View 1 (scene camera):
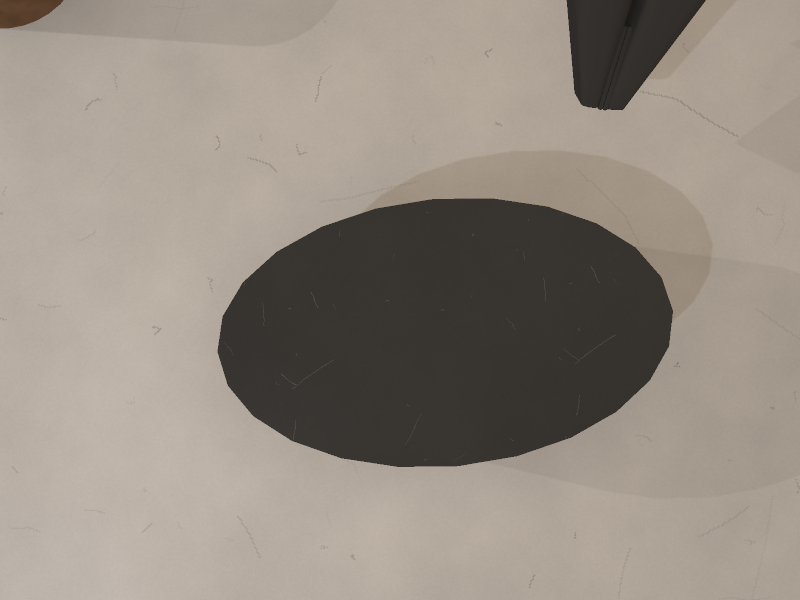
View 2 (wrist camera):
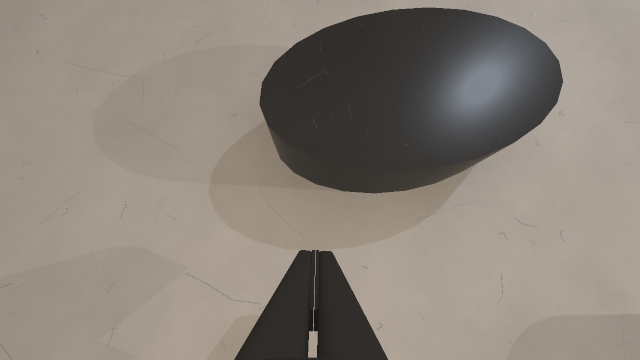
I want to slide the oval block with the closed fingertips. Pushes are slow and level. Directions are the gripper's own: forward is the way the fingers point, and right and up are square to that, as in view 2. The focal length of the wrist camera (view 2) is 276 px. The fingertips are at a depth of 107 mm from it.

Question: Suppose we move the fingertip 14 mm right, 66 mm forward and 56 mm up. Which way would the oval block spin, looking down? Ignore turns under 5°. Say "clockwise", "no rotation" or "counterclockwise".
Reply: clockwise

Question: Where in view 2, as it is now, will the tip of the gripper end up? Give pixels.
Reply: [352, 69]

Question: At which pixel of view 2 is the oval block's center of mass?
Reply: [399, 106]

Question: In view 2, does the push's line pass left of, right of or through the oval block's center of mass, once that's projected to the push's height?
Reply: Left of it

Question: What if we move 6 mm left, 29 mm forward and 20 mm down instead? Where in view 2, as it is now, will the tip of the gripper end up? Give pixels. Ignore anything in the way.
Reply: [303, 241]
